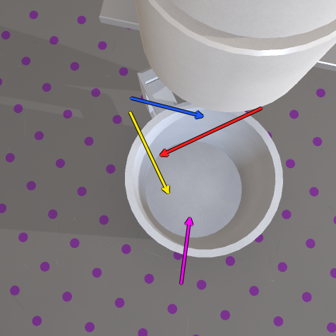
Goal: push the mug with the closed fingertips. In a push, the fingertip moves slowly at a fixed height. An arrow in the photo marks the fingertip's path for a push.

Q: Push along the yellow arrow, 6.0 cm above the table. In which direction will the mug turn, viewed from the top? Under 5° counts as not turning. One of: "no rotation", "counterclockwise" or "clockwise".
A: counterclockwise
